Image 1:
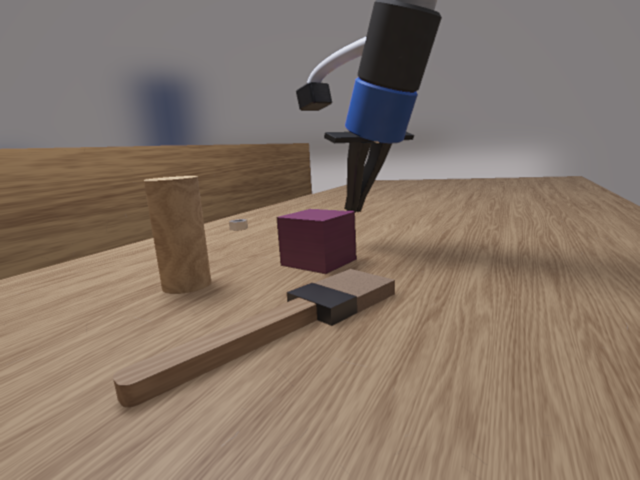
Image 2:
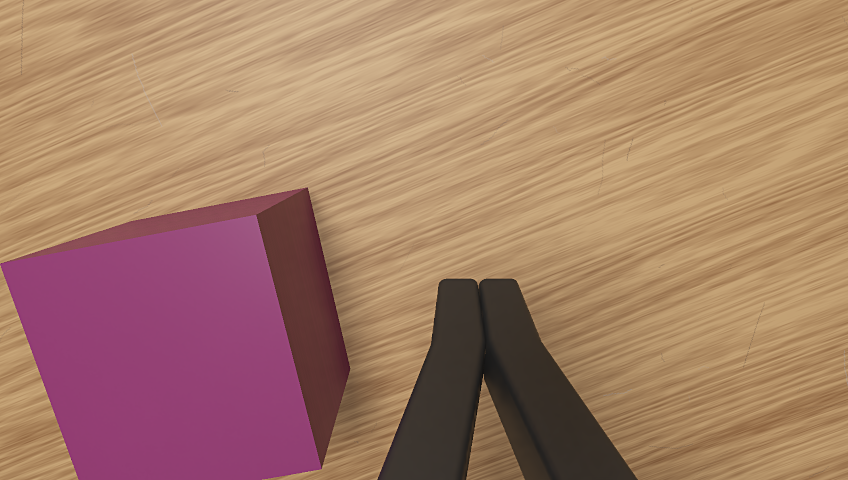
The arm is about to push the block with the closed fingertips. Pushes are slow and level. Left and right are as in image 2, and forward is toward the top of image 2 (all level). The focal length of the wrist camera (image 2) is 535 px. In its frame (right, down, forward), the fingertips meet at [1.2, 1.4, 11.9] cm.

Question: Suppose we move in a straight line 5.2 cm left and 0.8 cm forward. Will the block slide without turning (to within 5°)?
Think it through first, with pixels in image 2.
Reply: The push goes from [476, 302] to [240, 269].
In image 2, it goes mostly left.
The center of mass is at [212, 327]. Projected to the push's height, it's at [181, 358].
The push's line passes above the center of mass.
Pushing left, above the center of mass, turns it counterclockwise.
Answer: No.

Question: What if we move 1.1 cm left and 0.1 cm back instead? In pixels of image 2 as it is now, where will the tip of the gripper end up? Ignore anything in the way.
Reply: [428, 308]

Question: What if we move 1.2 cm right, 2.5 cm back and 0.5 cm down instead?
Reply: [521, 392]

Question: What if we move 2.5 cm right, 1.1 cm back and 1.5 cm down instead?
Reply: [568, 323]

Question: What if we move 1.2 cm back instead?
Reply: [475, 352]

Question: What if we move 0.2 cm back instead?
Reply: [476, 310]

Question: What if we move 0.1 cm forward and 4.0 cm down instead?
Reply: [462, 255]
